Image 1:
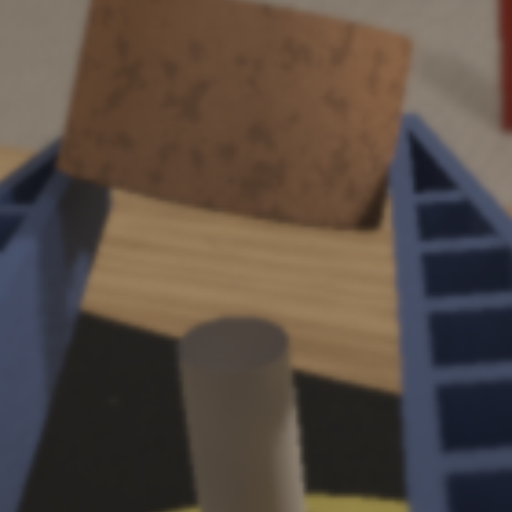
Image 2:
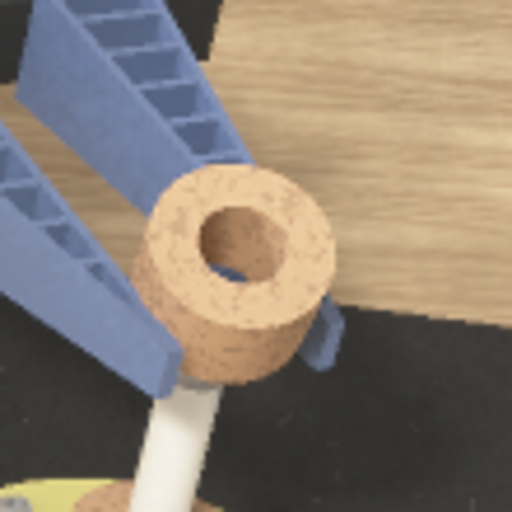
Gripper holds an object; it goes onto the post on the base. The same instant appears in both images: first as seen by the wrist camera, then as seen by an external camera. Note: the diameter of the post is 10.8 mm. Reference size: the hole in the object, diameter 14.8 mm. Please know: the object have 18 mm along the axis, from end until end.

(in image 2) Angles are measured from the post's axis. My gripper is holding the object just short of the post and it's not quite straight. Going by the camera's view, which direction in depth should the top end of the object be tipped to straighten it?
Away from the camera
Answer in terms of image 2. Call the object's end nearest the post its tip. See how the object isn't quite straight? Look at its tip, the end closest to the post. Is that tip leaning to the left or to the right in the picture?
Left
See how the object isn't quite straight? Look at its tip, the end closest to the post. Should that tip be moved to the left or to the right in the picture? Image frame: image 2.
Right
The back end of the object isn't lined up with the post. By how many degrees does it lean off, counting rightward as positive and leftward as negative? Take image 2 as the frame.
+5°
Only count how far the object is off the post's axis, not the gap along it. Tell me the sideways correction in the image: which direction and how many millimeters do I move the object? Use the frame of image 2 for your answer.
Left, 1 mm
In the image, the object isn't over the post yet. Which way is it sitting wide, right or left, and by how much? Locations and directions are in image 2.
Right, 1 mm
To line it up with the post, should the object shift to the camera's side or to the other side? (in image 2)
the other side
